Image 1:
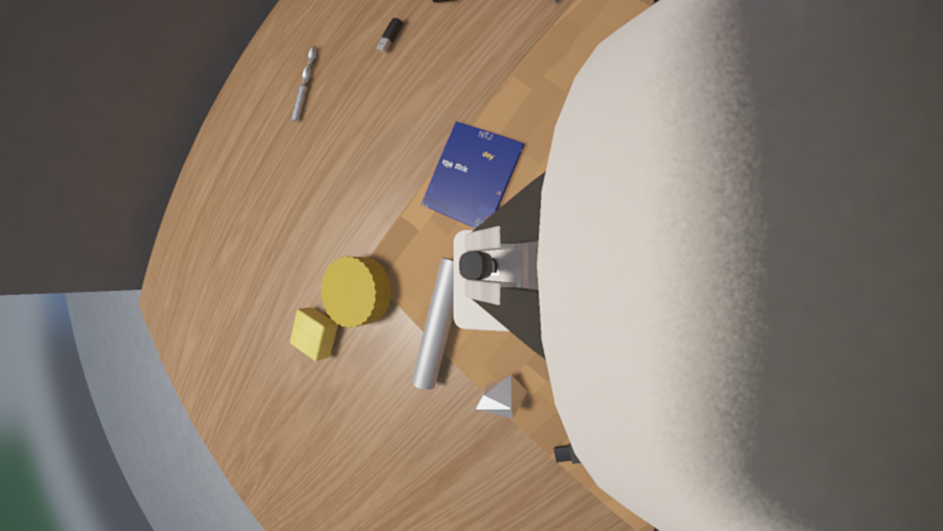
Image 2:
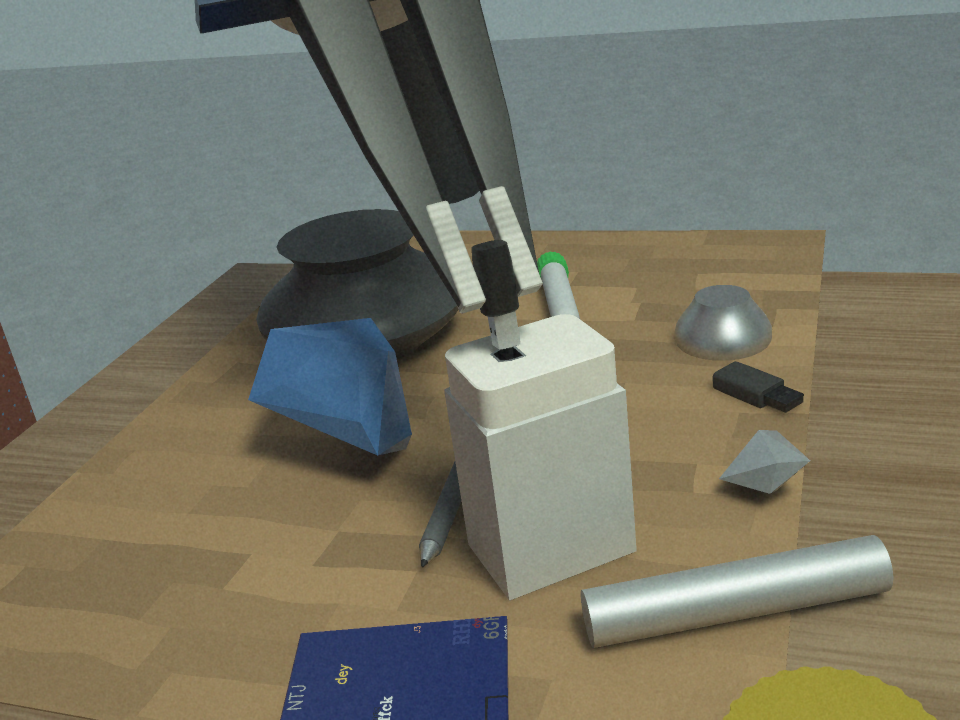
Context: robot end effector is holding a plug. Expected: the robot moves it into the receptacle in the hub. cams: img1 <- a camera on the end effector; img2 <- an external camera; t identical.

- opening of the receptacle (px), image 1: (488, 265)
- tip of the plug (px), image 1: (486, 265)
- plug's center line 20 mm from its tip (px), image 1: (477, 265)
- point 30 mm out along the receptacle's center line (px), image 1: (466, 265)
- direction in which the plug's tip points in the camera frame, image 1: [0.23, -0.01, 0.97]
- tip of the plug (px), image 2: (505, 344)
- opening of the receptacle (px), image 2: (507, 354)
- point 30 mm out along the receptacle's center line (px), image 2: (497, 270)
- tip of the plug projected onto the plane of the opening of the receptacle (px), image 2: (507, 354)
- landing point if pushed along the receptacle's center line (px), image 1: (488, 265)

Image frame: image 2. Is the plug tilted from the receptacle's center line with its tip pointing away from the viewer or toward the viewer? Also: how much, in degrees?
7.0° toward

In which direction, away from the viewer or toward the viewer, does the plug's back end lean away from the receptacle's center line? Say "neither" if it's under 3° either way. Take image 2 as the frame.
away

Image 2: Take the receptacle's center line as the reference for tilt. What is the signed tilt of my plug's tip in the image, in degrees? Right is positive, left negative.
2.3°

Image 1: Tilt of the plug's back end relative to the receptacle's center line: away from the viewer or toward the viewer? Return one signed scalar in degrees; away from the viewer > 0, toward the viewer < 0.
-7.3

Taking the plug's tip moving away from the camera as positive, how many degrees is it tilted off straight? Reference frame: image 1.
7.3°
